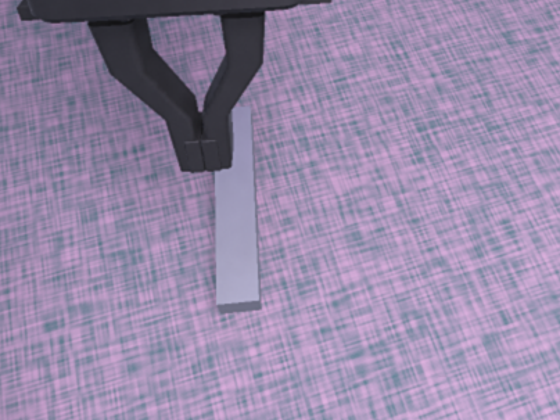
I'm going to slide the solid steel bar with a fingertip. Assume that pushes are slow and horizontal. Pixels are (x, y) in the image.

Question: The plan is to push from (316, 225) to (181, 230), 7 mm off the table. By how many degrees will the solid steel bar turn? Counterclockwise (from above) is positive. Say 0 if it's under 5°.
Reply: -42
